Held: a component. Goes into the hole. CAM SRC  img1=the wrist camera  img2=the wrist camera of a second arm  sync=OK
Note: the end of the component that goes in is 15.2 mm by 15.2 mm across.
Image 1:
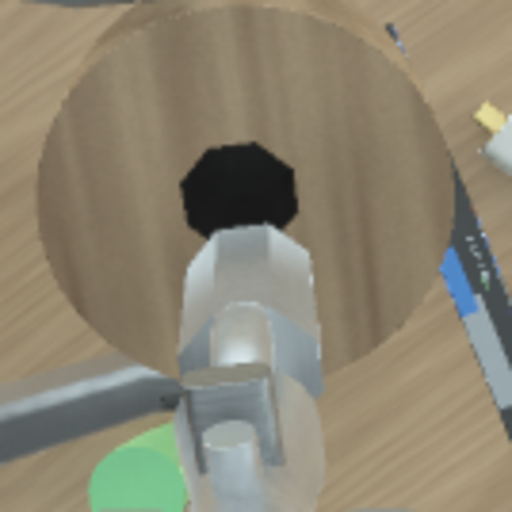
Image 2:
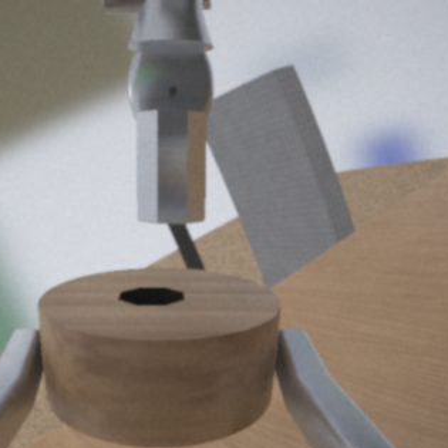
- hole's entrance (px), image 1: [239, 197]
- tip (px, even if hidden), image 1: [251, 280]
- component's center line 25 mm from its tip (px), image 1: [251, 376]
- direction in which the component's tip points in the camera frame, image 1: [0.01, -0.61, 0.79]
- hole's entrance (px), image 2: [151, 295]
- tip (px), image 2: [170, 219]
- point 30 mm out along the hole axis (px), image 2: [151, 167]
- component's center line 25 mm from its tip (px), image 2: [171, 110]
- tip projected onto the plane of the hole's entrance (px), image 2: [170, 294]
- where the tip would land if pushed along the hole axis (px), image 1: [251, 226]

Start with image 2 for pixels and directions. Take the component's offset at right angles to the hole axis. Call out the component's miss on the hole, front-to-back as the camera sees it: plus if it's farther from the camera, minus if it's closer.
+1 mm

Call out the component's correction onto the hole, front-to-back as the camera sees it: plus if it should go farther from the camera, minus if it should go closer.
-1 mm

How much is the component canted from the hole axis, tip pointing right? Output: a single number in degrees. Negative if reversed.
0

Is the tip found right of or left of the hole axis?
right

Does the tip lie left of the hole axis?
no
